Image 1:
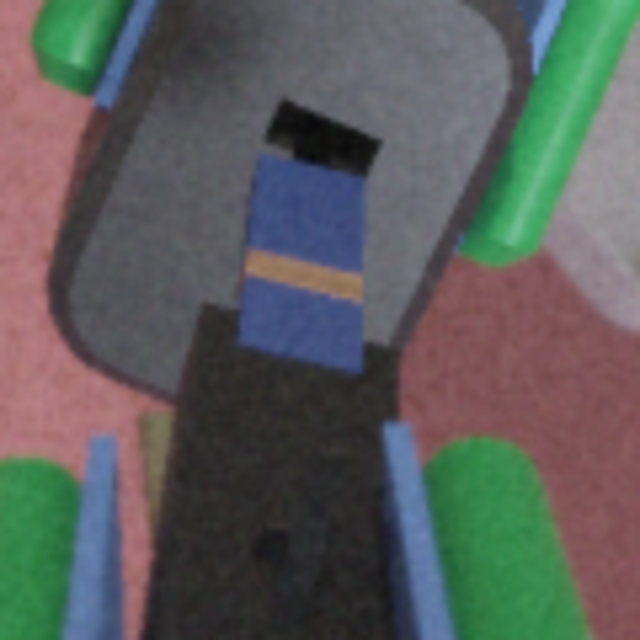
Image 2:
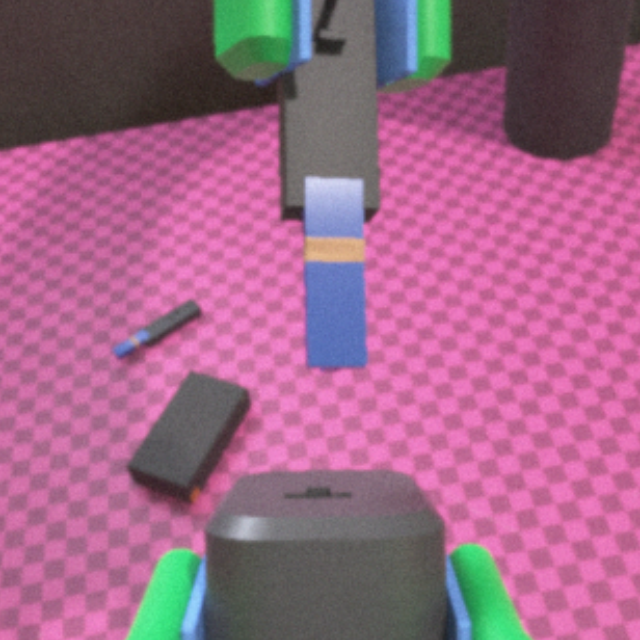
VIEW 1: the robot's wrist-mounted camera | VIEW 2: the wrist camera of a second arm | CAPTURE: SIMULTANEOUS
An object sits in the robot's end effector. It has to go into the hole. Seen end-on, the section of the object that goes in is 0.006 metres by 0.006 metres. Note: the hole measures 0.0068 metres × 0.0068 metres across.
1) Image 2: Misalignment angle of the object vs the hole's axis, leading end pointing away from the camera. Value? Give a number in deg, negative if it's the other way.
-8
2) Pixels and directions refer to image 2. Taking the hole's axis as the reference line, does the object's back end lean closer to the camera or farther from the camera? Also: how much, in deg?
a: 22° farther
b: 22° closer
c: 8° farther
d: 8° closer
c
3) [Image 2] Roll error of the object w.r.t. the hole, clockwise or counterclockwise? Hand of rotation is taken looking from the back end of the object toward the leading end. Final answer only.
Counterclockwise
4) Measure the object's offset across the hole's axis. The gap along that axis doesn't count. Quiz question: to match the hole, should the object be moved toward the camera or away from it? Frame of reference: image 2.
Away from it
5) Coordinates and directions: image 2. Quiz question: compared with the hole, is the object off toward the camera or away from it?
Toward it
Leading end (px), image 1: [299, 209]
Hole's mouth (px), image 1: [310, 167]
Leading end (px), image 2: [333, 369]
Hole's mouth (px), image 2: [318, 492]
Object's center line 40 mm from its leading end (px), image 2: [324, 6]
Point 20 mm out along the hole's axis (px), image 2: [315, 299]
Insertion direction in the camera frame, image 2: [0.01, 1.00, -0.03]
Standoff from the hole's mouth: 12.8 mm
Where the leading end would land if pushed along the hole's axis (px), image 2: [334, 495]
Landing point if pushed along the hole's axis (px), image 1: [296, 130]
